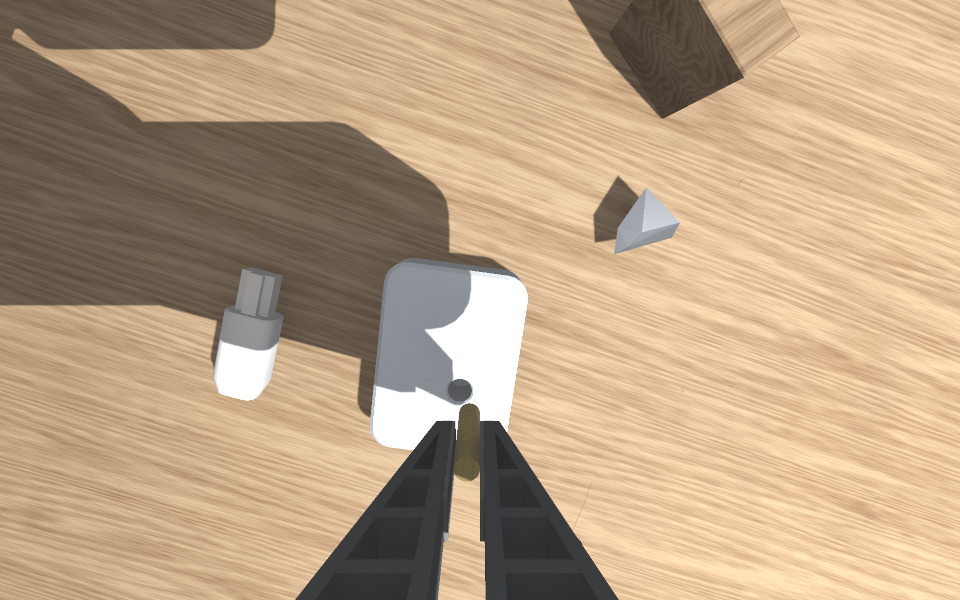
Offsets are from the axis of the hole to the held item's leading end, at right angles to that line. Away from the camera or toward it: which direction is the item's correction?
Toward the camera.
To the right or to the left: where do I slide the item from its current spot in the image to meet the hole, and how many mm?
To the left, 4 mm
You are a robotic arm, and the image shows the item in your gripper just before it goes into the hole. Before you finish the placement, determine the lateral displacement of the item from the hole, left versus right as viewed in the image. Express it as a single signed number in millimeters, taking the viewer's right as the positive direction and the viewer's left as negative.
+4 mm
